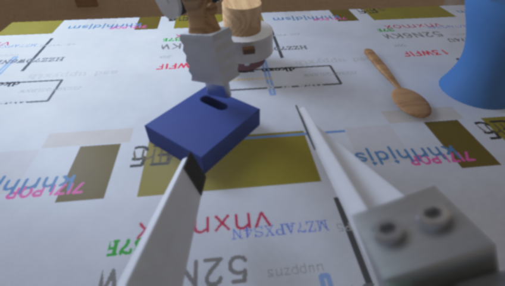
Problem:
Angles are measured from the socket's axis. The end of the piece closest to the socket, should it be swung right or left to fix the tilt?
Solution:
It should be swung left.

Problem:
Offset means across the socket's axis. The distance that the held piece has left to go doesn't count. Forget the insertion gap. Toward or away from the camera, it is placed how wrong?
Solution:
Too much toward the camera

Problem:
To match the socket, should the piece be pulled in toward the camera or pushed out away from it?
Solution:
Pushed out

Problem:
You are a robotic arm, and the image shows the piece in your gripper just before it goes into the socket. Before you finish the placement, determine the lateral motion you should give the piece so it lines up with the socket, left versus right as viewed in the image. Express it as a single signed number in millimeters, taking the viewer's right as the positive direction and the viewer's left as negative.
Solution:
-4.5 mm

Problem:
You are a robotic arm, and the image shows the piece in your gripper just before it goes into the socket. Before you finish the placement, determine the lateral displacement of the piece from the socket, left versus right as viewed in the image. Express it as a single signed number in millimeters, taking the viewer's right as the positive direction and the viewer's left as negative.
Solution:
+4.5 mm

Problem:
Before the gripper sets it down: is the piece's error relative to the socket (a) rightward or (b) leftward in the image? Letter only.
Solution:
a

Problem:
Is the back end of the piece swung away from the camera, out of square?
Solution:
Yes

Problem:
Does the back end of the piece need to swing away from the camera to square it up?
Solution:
No
